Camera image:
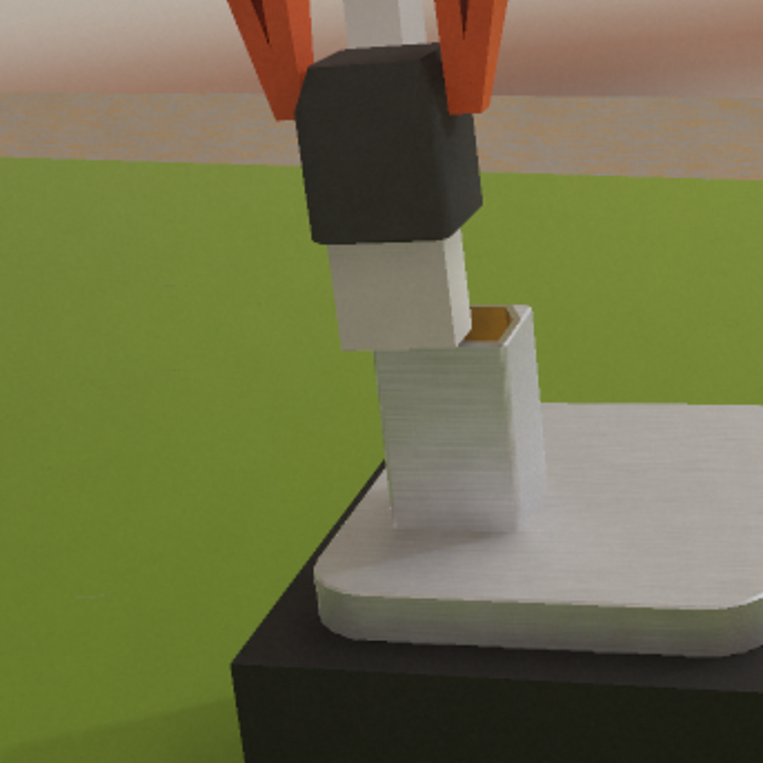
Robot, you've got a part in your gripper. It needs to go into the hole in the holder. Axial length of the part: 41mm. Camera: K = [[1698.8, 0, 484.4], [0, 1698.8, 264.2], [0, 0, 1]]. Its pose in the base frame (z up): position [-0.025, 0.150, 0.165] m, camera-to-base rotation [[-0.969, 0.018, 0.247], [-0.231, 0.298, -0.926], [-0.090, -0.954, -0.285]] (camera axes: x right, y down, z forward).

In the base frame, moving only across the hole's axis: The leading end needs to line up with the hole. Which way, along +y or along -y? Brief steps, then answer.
Move right ≈ 6.0 mm, along [-0.96, -0.29, 0.00]
Move farther from the camera ≈ 3.8 mm, along [0.29, -0.96, 0.00]
y: 6.0 × -0.29 + 3.8 × -0.96 = -5.4 mm
Answer: -y
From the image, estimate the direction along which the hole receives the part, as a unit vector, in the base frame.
[0.00, 0.00, -1.00]
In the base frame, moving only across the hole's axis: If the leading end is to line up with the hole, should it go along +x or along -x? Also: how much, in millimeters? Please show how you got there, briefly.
Move right ≈ 6.0 mm, along [-0.96, -0.29, 0.00]
Move farther from the camera ≈ 3.8 mm, along [0.29, -0.96, 0.00]
x: 6.0 × -0.96 + 3.8 × 0.29 = -4.7 mm
Answer: 4.7 mm -x
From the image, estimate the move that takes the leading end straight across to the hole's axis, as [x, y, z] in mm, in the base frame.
[-4.6, -5.3, 0.0]
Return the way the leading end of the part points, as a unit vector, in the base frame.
[-0.02, 0.01, -1.00]
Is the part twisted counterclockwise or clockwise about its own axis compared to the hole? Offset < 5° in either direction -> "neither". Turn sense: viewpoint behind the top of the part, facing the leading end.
neither
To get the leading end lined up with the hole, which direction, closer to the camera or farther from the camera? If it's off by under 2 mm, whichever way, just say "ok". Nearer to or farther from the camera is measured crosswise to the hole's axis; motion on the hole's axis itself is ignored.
farther
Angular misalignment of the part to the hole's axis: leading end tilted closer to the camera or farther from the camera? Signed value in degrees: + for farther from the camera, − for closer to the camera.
-1
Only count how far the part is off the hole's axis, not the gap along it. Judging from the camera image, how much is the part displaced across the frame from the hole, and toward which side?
6.0 mm toward the left
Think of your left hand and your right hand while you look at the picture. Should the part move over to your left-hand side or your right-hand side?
It should move over to the right-hand side.
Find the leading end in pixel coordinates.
[413, 333]
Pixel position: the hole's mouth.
[453, 324]
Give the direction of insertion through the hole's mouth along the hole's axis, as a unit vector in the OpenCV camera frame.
[0.09, 0.95, 0.28]
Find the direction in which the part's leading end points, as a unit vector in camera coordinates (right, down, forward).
[0.11, 0.96, 0.27]
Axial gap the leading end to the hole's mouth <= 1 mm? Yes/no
yes
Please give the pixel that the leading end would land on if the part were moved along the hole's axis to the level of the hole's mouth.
[413, 336]
